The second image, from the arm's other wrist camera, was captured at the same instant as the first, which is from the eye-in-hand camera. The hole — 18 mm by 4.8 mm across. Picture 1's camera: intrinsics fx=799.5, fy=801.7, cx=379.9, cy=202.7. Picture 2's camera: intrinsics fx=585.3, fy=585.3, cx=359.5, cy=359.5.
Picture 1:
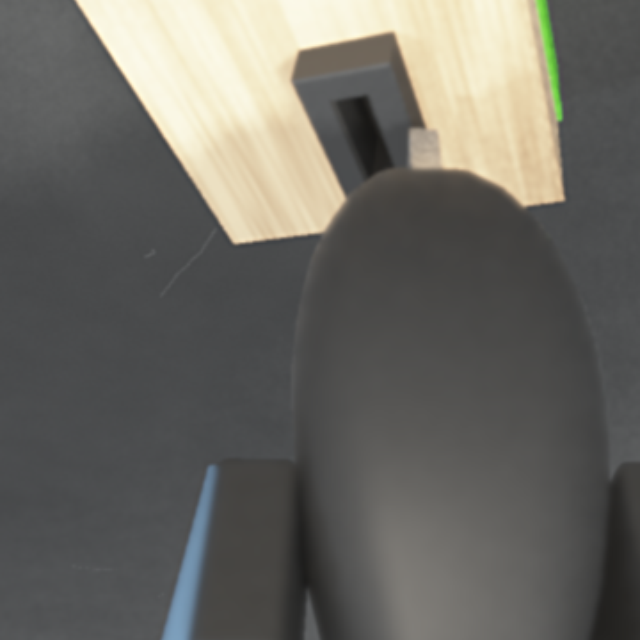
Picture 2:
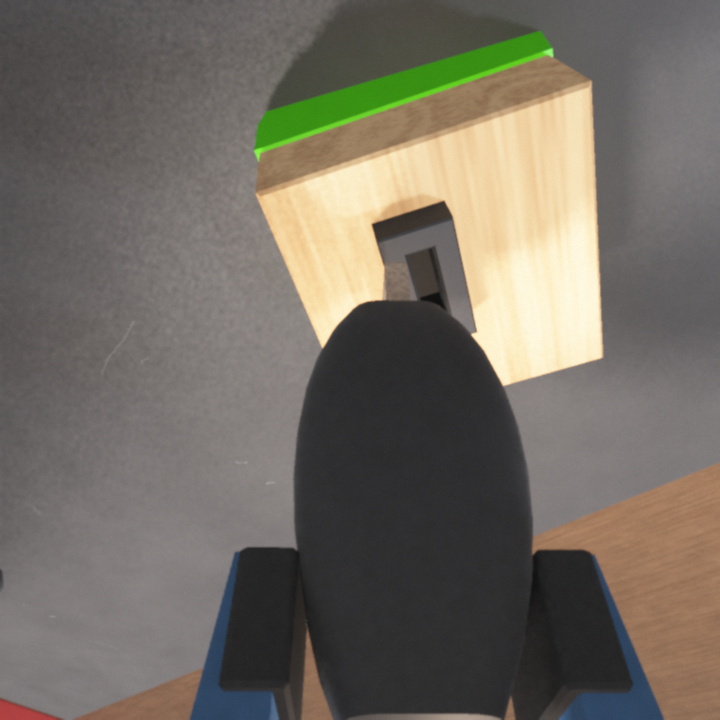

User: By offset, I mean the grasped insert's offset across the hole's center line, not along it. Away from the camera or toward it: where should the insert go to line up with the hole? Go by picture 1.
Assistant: Toward it

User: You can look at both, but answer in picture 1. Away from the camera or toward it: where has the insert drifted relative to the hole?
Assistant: Away from it

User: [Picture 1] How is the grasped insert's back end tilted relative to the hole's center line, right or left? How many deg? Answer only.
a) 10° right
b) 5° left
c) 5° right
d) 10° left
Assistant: c

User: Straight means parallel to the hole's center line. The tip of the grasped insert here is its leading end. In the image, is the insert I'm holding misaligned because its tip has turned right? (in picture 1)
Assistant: No

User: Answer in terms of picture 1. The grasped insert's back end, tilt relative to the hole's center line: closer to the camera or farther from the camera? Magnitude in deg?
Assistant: closer, 10°

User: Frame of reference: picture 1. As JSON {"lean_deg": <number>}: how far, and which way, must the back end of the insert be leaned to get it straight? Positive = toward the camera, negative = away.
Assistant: {"lean_deg": -10}

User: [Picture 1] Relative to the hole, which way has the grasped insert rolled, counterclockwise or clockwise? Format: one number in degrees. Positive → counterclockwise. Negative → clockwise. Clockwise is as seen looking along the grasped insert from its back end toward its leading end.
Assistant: -17

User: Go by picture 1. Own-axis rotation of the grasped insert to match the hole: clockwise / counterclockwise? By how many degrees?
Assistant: counterclockwise, 17°

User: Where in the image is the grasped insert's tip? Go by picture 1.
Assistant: [420, 175]

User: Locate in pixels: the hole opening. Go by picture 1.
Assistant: [368, 145]

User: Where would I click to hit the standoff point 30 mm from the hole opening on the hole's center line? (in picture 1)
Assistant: [345, 306]

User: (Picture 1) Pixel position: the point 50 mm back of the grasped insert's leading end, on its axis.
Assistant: [442, 463]

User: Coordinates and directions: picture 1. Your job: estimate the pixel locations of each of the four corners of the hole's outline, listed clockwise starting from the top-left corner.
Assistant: [334, 103], [365, 97], [399, 183], [370, 187]

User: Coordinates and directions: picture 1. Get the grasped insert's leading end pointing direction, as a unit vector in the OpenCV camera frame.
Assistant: [0.00, -0.61, 0.79]

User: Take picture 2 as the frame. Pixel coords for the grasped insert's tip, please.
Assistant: [392, 295]

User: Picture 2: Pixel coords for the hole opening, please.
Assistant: [430, 290]

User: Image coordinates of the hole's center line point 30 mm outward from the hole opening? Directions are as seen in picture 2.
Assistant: [465, 388]

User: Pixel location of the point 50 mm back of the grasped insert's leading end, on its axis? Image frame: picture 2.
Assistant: [406, 541]

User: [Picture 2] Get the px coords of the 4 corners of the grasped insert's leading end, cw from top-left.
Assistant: [384, 261], [406, 262], [399, 326], [380, 325]

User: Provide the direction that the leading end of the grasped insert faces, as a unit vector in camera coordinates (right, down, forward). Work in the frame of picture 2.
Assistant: [0.00, -0.74, 0.67]

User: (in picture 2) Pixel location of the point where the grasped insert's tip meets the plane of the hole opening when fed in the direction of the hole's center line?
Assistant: [389, 285]

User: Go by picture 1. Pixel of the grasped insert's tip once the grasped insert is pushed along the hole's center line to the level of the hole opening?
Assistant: [422, 157]

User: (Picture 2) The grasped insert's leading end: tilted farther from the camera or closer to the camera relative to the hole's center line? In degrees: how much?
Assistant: closer, 8°

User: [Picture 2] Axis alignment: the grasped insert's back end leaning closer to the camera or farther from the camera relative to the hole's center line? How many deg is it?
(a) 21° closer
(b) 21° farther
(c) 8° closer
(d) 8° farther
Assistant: d
